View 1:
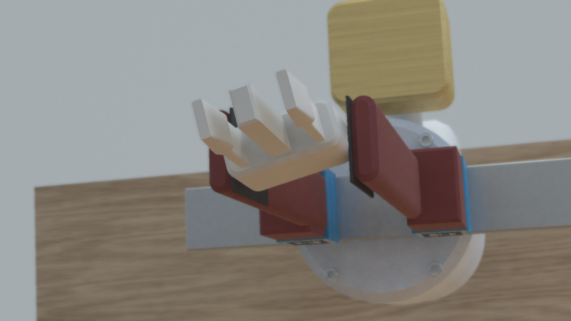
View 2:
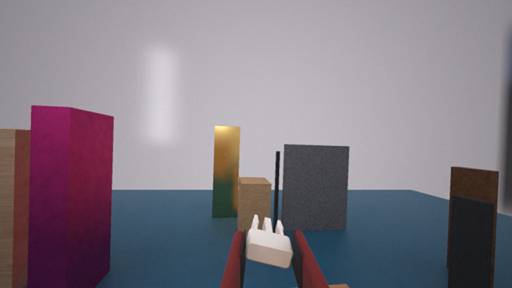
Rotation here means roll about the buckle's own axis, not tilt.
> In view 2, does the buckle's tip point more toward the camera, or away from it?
Away

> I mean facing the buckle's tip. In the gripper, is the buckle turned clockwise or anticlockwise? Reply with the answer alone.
Anticlockwise
